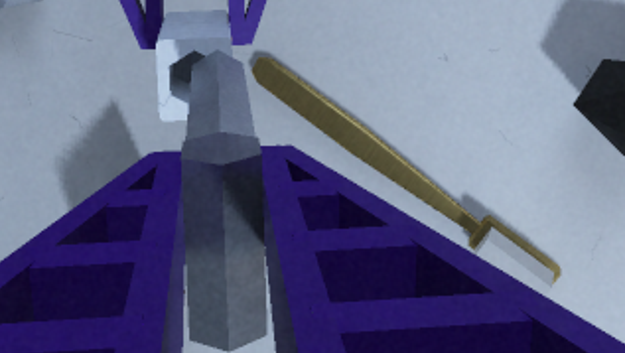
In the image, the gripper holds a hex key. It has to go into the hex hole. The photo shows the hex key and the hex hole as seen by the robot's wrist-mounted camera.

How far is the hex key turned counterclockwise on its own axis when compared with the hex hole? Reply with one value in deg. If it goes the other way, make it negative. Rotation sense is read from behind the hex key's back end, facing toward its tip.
0

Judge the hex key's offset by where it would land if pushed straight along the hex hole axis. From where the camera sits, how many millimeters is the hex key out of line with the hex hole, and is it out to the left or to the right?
3.5 mm, to the right

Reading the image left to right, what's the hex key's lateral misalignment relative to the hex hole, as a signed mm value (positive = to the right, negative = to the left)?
+3.5 mm
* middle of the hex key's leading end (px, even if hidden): (218, 77)
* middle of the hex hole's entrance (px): (195, 79)
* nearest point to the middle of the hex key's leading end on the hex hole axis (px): (195, 79)
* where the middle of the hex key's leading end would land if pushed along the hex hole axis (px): (218, 76)
